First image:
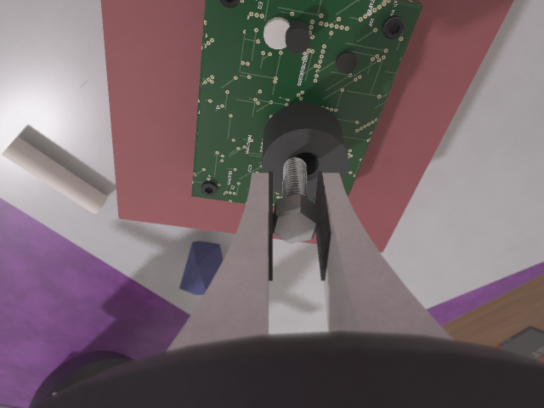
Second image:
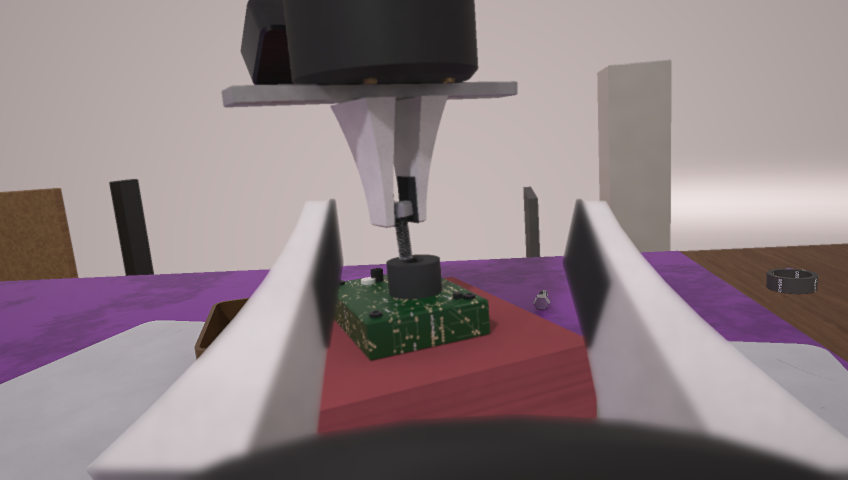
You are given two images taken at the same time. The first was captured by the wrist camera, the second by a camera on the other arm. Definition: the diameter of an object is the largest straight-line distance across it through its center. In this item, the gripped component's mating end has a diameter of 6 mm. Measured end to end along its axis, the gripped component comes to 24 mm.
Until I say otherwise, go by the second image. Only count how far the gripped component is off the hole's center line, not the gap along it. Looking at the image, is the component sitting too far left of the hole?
Yes
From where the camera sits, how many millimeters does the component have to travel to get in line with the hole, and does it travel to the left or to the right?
2.9 mm, to the right
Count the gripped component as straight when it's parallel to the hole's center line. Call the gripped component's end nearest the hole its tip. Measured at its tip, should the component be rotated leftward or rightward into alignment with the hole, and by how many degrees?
Leftward, 3°
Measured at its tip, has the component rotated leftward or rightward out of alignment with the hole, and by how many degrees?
Rightward, 3°
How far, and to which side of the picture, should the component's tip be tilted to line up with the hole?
3° to the left
